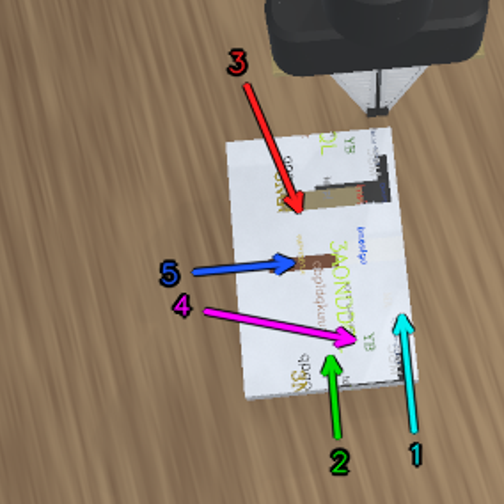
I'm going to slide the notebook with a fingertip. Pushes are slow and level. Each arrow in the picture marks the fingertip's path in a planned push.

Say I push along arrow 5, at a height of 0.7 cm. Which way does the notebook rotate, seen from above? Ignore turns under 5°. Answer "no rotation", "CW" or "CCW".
no rotation
